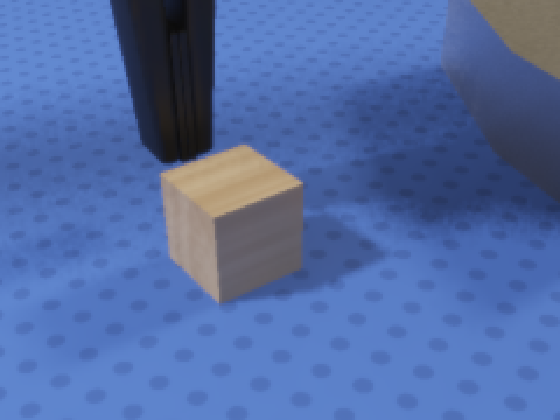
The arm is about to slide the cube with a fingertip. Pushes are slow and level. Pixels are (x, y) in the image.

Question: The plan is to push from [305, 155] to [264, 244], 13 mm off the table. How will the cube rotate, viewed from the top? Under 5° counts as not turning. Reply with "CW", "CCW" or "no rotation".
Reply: CW
